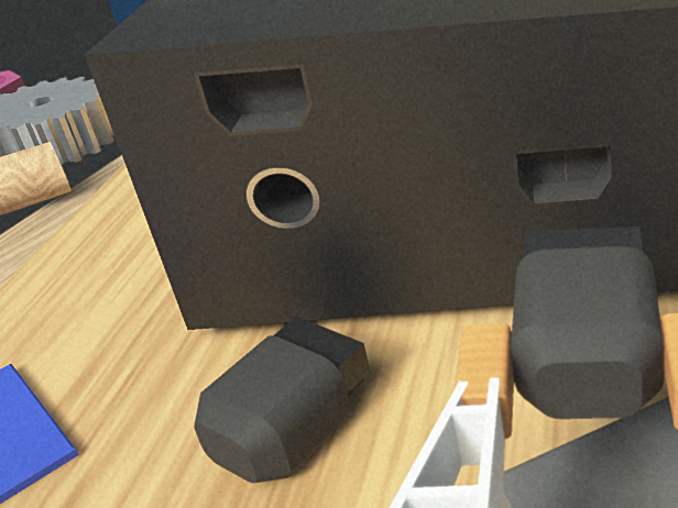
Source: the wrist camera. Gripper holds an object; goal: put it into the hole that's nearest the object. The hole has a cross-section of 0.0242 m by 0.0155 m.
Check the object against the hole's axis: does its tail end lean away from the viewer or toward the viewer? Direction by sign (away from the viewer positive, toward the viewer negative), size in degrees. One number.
1
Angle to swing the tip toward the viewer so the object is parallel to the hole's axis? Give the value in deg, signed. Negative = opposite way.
-1
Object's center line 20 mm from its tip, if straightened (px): [595, 319]
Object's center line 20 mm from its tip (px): [586, 321]
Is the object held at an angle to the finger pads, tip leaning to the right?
Yes
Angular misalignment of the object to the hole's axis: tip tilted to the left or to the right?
Right
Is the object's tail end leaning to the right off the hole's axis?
No
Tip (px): [584, 256]
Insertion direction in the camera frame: [-0.04, -0.50, 0.86]
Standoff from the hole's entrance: 40.4 mm
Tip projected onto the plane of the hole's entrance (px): [568, 162]
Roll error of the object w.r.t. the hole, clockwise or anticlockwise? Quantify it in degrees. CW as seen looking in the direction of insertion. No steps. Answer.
1° anticlockwise
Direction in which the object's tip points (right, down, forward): [0.04, -0.53, 0.85]
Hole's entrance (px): [564, 176]
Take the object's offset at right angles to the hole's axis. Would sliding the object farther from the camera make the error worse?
No
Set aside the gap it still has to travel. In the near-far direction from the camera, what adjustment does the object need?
Move it farther from the camera.
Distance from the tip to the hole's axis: 4.2 mm
